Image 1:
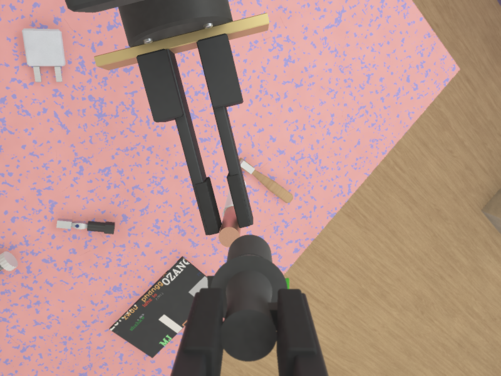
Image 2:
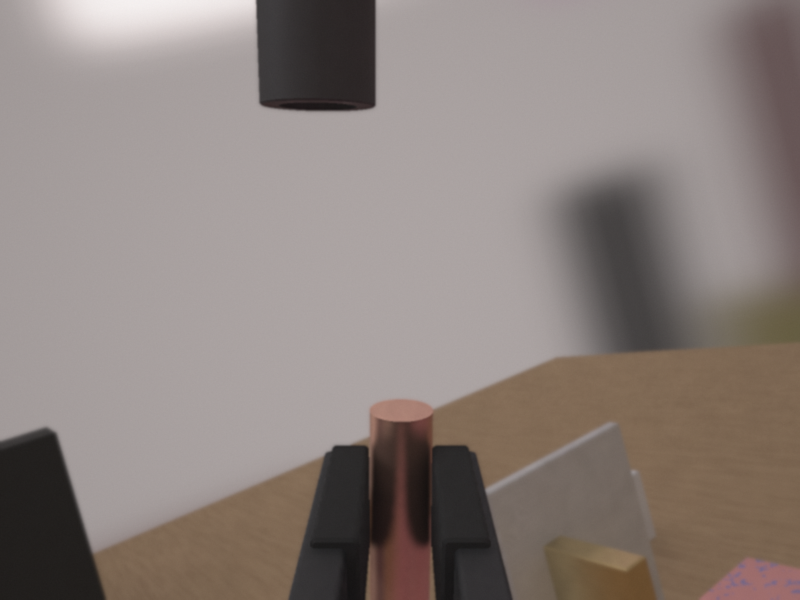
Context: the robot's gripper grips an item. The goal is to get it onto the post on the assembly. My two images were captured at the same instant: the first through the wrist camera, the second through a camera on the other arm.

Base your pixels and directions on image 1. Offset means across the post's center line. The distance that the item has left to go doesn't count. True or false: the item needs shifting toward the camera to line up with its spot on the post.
False

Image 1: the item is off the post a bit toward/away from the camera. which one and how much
toward, 11.4 mm

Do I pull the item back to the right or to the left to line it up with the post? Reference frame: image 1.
left

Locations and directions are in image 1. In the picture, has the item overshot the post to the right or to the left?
It has overshot to the right.
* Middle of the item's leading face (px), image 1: (249, 255)
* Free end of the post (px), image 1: (229, 237)
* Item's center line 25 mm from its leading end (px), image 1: (249, 278)
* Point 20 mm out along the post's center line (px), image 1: (227, 248)
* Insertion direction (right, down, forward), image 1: [0.00, -0.21, 0.98]
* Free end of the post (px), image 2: (401, 409)
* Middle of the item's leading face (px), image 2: (318, 106)
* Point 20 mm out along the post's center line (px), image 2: (402, 309)
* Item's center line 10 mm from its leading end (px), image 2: (317, 43)
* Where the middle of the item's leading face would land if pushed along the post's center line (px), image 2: (323, 422)
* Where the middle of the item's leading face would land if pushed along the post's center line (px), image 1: (250, 220)

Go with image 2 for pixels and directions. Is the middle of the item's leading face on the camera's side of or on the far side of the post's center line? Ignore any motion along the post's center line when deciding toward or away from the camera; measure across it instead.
Camera's side

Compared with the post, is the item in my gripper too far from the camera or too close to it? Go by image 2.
It's too close to the camera.

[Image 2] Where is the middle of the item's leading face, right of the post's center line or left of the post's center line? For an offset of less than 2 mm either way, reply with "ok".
Left

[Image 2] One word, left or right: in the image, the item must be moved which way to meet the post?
right
